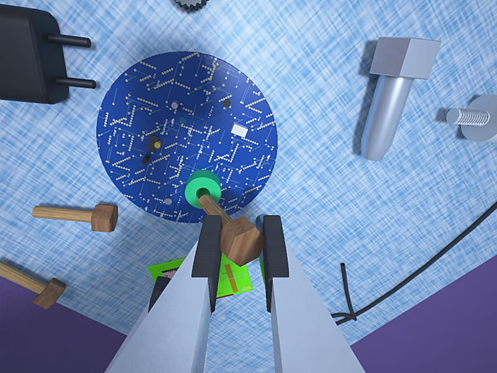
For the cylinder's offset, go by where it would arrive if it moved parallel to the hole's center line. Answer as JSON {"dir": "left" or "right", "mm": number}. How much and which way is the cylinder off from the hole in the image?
{"dir": "right", "mm": 1.2}

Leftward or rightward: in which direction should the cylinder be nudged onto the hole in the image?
Leftward

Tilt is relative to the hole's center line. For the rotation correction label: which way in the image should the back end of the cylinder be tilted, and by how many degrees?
Left, 24°

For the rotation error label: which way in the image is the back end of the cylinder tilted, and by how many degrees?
Right, 24°

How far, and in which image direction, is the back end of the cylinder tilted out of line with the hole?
24° to the right
